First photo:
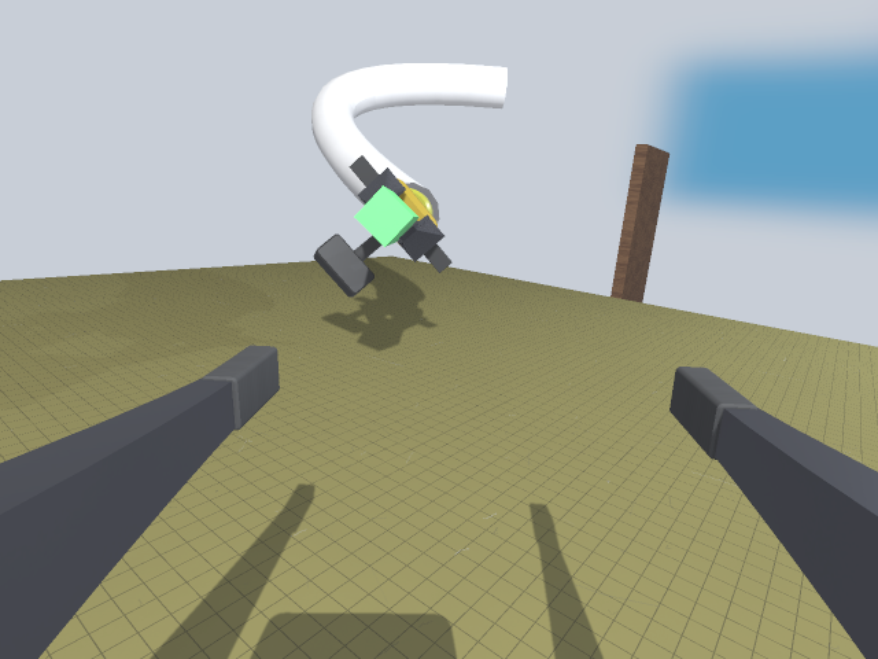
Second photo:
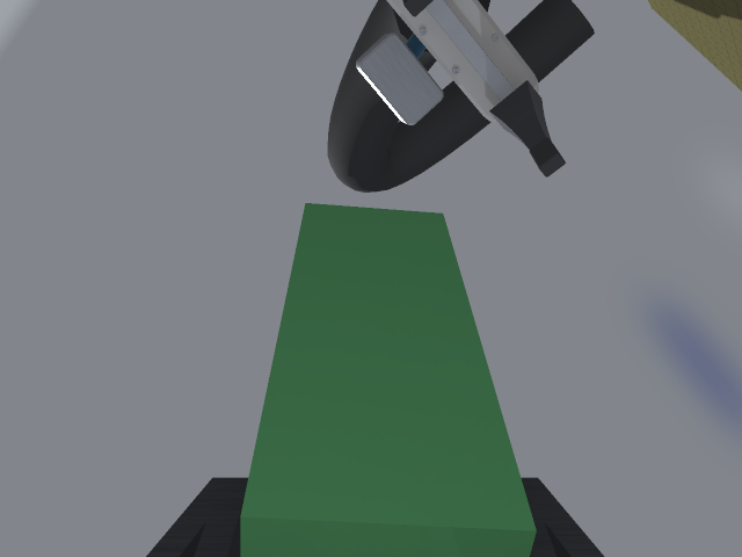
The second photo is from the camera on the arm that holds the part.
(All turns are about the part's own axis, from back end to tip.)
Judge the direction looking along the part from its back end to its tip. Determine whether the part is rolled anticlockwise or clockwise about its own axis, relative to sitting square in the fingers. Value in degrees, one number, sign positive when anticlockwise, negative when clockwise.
-5
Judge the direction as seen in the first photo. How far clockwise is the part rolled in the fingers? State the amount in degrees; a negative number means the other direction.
-5
